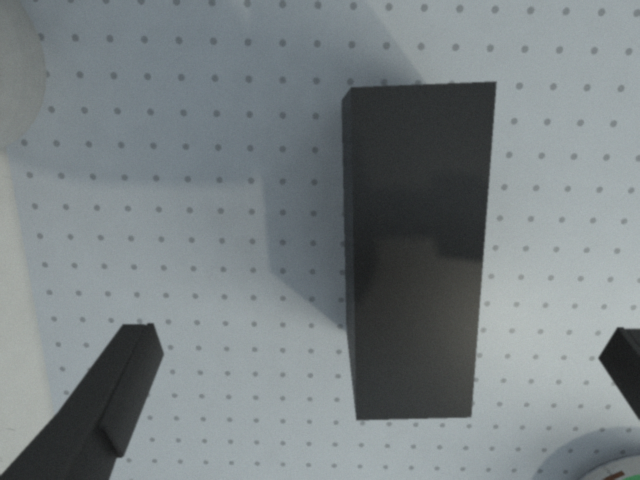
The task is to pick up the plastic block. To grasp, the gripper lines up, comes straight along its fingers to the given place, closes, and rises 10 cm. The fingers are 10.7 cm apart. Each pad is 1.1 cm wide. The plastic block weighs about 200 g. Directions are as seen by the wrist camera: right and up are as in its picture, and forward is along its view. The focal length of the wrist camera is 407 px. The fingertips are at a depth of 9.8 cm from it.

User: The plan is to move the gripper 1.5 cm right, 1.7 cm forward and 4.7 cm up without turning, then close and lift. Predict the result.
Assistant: It's held firmly, and lifts cleanly.
